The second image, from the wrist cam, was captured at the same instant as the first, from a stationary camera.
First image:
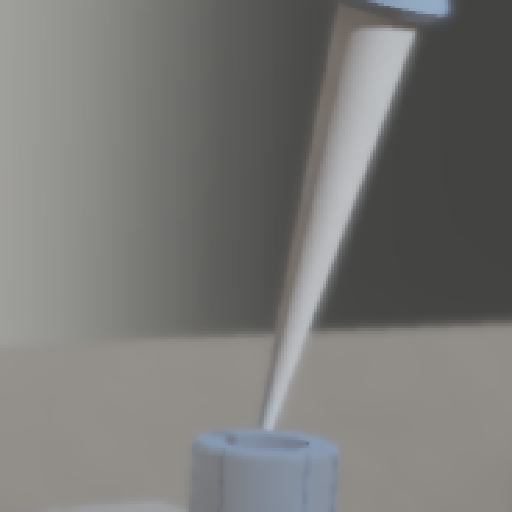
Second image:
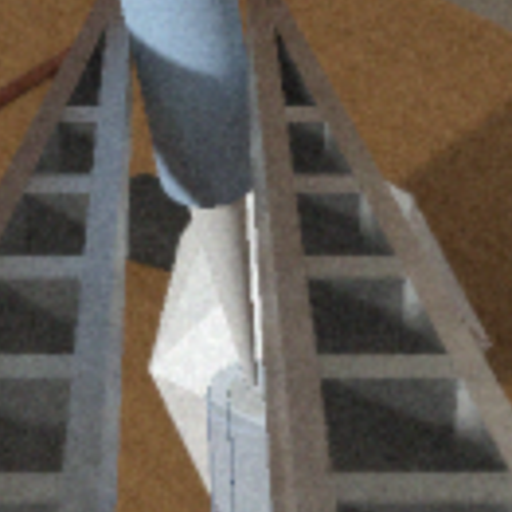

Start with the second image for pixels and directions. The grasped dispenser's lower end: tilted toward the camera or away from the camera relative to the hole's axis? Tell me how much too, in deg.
Away, 12.4 deg
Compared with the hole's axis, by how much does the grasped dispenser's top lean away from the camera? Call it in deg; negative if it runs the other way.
-12.4
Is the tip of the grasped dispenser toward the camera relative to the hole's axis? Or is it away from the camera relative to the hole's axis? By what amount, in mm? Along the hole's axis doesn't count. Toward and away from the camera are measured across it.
0.0 mm
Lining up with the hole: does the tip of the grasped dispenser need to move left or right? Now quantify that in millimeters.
Right, 0.6 mm
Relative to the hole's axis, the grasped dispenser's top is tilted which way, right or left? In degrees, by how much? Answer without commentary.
Left, 5.3 deg
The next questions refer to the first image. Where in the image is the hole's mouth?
[265, 441]
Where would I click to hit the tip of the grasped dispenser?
[265, 426]
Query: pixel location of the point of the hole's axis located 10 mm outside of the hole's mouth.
[272, 318]
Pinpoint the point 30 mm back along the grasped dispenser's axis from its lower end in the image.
[364, 63]
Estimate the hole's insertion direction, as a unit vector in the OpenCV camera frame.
[-0.04, 0.97, 0.23]
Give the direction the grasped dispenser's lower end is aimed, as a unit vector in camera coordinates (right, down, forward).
[-0.23, 0.91, 0.35]
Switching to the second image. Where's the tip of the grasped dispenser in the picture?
[252, 383]
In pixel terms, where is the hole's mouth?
[258, 392]
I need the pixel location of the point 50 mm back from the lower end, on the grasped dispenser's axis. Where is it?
[191, 59]
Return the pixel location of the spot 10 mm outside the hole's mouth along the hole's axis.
[256, 321]
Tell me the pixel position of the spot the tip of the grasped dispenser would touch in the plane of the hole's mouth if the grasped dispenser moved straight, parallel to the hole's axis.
[252, 392]
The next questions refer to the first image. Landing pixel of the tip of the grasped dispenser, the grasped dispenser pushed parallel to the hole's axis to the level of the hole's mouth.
[264, 443]
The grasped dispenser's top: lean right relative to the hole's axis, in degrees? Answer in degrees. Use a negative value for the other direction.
11.7
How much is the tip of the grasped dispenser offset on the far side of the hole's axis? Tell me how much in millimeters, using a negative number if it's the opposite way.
-0.6
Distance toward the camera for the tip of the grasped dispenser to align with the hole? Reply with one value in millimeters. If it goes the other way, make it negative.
-0.6
